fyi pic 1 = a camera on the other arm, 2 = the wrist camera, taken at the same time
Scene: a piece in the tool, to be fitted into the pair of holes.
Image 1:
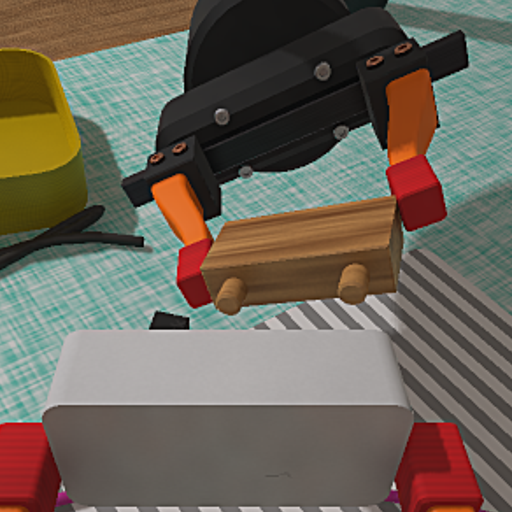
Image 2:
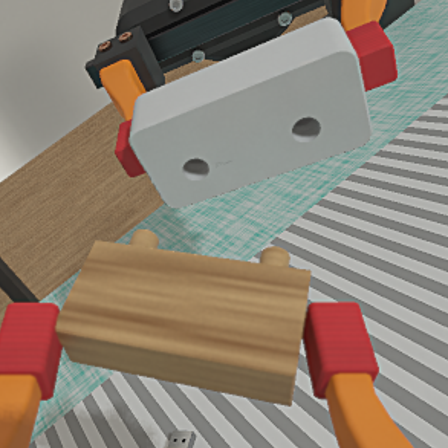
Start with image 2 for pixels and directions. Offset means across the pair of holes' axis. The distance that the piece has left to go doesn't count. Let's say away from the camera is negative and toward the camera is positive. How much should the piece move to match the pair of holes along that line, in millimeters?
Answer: +3.6 mm
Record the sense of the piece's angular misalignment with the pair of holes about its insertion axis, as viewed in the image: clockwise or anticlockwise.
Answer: clockwise
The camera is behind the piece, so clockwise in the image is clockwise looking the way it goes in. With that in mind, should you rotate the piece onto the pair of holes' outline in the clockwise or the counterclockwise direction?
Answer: Rotate it in the counterclockwise direction.
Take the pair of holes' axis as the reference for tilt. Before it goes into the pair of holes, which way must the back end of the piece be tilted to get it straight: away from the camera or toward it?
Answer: The back end must be tilted 4° toward the camera.
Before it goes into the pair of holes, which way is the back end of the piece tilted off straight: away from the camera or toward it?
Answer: The back end is tilted 4° away from the camera.
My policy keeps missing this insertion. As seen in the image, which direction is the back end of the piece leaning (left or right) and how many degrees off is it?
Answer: Left, 16 degrees
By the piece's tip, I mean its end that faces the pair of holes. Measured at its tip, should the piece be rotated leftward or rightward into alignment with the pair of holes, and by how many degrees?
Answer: Leftward, 16°
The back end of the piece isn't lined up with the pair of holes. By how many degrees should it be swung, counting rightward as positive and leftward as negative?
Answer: +16°
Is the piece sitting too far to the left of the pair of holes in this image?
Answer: Yes
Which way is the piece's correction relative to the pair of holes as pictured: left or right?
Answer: Right
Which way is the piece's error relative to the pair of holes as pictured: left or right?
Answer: Left
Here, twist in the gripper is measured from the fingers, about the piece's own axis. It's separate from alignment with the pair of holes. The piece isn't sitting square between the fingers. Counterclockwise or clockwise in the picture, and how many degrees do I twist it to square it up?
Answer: Clockwise, 6°
